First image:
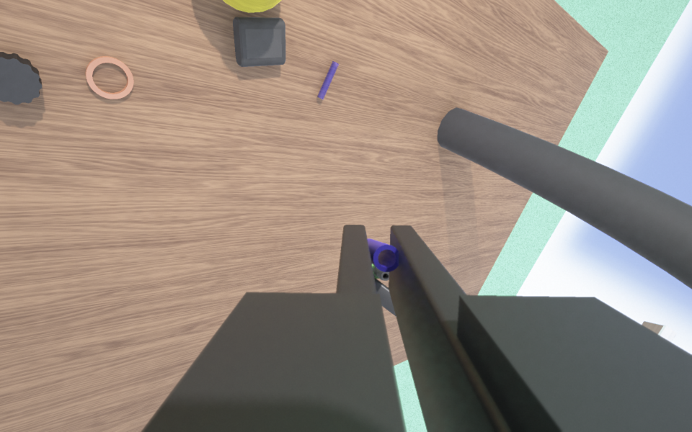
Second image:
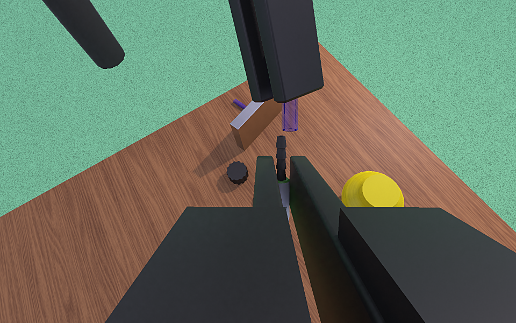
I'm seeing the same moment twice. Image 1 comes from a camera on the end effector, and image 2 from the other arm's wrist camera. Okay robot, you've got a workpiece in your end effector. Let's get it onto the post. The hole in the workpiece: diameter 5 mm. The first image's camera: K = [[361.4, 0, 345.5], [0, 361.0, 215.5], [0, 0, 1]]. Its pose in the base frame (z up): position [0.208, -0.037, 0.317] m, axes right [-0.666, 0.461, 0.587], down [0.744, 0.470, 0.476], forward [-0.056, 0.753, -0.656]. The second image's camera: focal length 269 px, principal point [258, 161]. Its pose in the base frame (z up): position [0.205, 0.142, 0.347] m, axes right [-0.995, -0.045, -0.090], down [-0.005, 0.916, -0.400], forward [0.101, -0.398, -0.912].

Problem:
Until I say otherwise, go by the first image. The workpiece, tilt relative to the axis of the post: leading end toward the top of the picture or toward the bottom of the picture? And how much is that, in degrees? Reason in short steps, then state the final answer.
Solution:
Leading end at [369, 248]
30 mm back along its center line: [380, 255]
If it were straight, that would be at [380, 254]
The difference has a component of 0.7 px toward the bottom of the picture
At about 3.3 px/mm, that's 0.7 / 3.3 = 0.2 mm
Its back end leans asin(0.2 / 30) = 0° that way
Answer: 0°
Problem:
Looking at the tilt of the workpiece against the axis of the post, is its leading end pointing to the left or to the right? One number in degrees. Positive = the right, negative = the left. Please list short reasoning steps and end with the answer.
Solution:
Leading end at [369, 248]
30 mm back along its center line: [380, 255]
If it were straight, that would be at [380, 254]
The difference has a component of 0.3 px to the right
At about 3.27 px/mm, that's 0.3 / 3.27 = 0.1 mm
Its back end leans asin(0.1 / 30) = 0° that way
Answer: 0
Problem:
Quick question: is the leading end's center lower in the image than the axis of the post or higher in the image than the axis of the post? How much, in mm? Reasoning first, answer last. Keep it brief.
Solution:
Leading end at [369, 248], post at [385, 276]
Gap along the axis ≈ 0.2 mm
Pushed straight on, it lands at [369, 248]
Its miss has a component of 28.1 px toward the top of the picture
Scale that way ≈ 2.59 px/mm
Offset = 28.1 / 2.59 = 10.8 mm
Answer: higher, 10.8 mm
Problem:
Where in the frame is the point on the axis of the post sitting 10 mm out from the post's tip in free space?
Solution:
[390, 280]
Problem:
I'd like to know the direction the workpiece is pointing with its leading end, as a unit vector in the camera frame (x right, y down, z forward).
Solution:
[-0.06, 0.02, 1.00]
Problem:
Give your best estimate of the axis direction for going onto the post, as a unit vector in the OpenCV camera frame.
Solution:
[-0.05, 0.03, 1.00]
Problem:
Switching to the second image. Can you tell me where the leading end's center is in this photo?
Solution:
[289, 130]
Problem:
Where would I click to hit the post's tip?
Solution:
[281, 136]
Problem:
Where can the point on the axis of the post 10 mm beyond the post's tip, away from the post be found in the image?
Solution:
[281, 112]
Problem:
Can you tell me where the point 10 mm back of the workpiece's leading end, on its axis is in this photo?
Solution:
[289, 108]
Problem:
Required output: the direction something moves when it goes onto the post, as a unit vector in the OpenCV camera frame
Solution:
[0.03, 0.95, 0.32]
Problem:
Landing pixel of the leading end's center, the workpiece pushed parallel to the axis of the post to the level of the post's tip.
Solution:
[289, 130]
